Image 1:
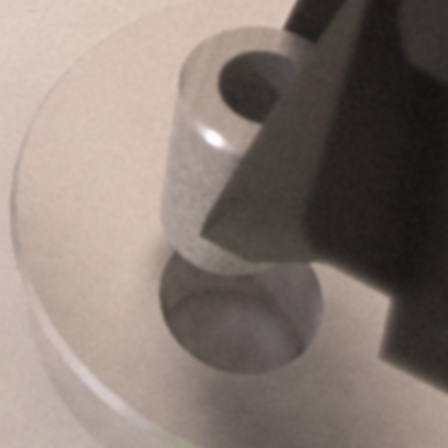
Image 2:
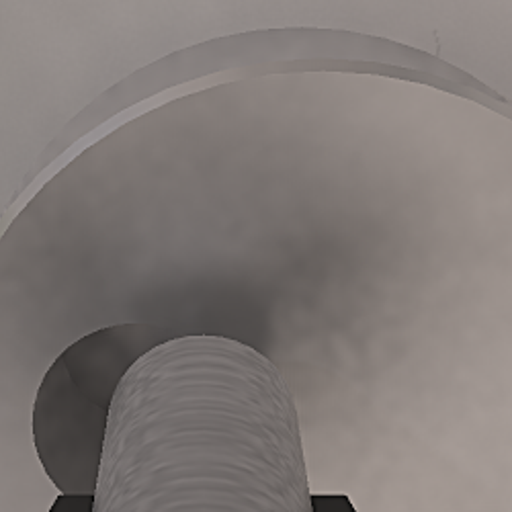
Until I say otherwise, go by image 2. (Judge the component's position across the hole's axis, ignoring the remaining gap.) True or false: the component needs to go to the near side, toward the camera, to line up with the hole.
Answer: False
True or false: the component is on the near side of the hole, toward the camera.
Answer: True
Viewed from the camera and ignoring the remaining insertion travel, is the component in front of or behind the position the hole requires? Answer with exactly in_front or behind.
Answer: in_front
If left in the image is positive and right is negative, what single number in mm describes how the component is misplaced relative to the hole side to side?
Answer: -7 mm
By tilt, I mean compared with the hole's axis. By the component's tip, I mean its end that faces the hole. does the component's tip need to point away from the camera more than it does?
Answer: yes
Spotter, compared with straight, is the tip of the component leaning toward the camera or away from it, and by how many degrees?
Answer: Toward the camera, 2.5°
